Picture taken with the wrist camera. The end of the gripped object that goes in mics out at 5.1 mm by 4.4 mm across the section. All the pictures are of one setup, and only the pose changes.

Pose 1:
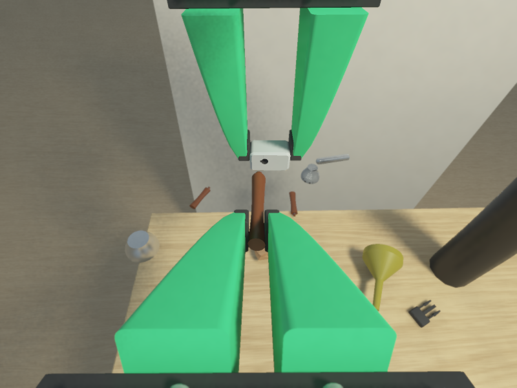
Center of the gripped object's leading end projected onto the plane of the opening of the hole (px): (258, 160)
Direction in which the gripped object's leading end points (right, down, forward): [0.02, -0.74, 0.67]
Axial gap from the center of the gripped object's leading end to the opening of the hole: 13.8 mm

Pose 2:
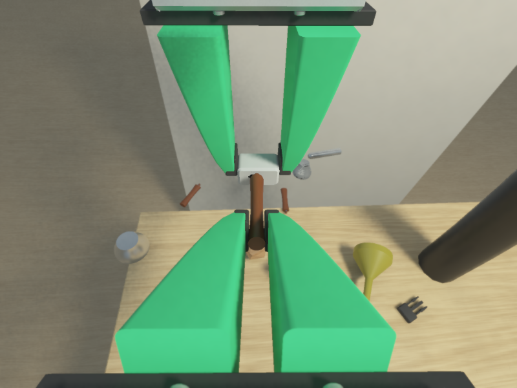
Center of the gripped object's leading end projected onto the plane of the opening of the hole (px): (256, 174)
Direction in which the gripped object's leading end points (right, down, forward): [-0.01, -0.71, 0.71]
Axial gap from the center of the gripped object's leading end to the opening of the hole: 1.0 mm

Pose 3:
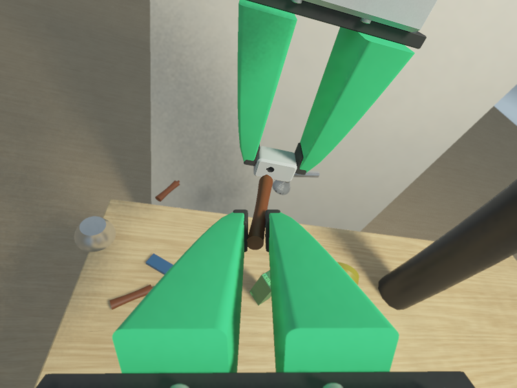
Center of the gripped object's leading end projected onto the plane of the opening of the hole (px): (266, 170)
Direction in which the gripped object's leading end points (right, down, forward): [0.13, -0.68, 0.72]
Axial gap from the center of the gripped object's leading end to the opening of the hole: 6.8 mm

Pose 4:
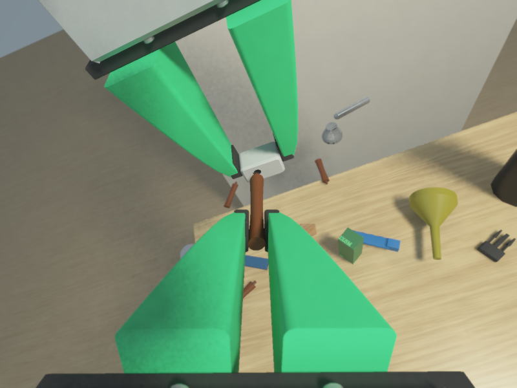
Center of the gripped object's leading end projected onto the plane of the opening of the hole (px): (256, 173)
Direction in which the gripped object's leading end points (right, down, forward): [-0.01, -0.71, 0.71]
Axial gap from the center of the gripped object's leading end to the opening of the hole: 2.0 mm

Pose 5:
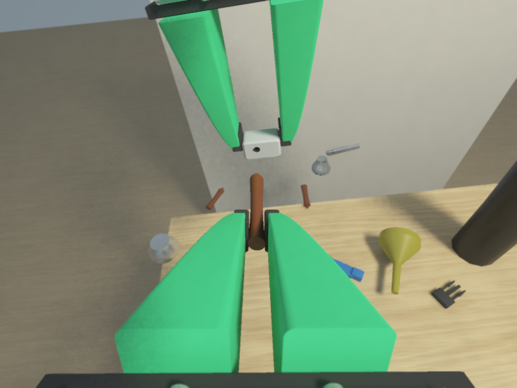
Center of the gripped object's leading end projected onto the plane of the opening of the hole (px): (256, 149)
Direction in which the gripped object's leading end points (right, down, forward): [-0.01, -0.71, 0.71]
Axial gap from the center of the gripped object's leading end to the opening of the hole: 29.7 mm

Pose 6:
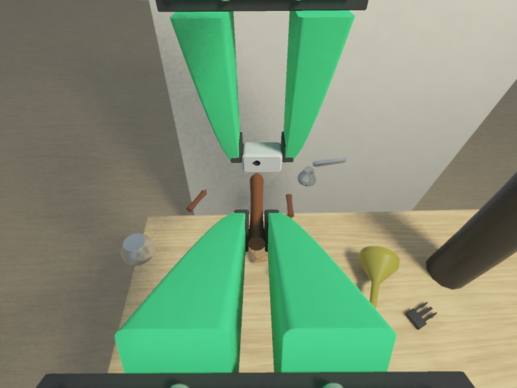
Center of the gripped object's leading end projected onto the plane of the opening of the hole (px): (256, 163)
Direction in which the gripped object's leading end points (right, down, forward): [-0.01, -0.71, 0.71]
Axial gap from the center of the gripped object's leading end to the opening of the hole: 13.2 mm

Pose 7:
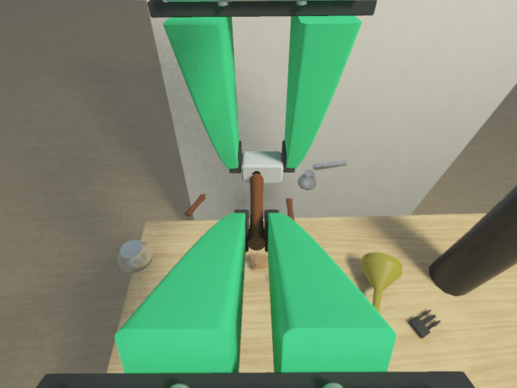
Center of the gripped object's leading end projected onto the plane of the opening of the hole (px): (256, 173)
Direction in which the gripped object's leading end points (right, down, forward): [-0.01, -0.71, 0.71]
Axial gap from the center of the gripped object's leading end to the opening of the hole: 1.7 mm

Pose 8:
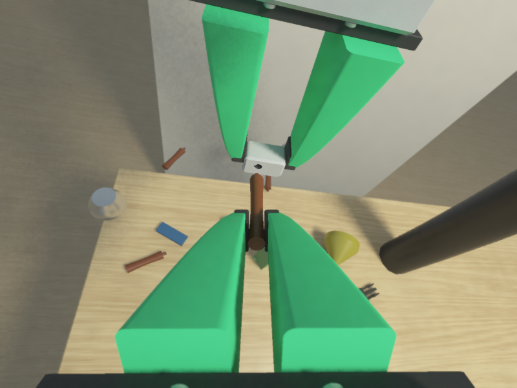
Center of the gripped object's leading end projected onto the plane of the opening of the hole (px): (257, 167)
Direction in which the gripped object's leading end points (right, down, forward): [-0.01, -0.71, 0.71]
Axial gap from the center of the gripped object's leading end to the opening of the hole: 7.0 mm
